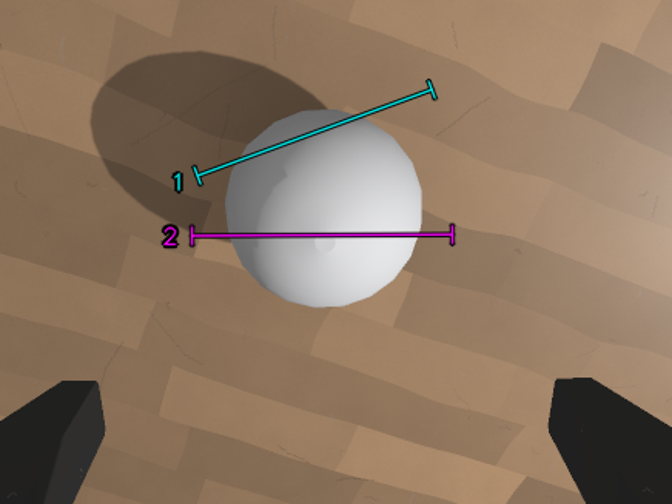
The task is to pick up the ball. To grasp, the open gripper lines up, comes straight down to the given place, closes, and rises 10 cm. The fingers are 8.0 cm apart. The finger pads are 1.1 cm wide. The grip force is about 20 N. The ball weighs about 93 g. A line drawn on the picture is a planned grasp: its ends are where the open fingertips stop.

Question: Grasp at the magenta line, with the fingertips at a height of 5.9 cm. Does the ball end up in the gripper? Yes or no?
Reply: No
